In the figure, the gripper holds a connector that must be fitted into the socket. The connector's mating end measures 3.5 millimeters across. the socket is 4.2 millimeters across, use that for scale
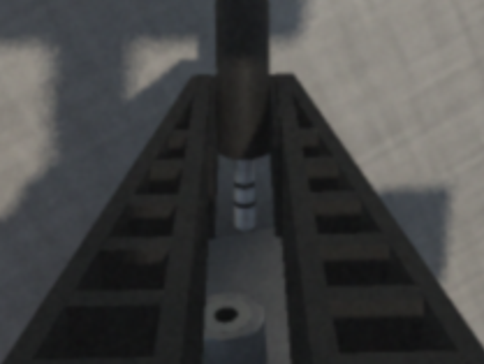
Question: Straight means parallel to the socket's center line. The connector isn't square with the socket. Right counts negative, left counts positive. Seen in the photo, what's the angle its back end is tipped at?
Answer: -3°
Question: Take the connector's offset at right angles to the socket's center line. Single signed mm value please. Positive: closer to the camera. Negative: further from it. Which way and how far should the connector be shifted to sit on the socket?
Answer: 2.4
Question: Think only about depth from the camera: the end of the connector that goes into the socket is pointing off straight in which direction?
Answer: Toward the camera
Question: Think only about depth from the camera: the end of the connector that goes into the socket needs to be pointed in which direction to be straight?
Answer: Away from the camera
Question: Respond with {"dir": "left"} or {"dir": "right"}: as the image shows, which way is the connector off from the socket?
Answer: {"dir": "right"}
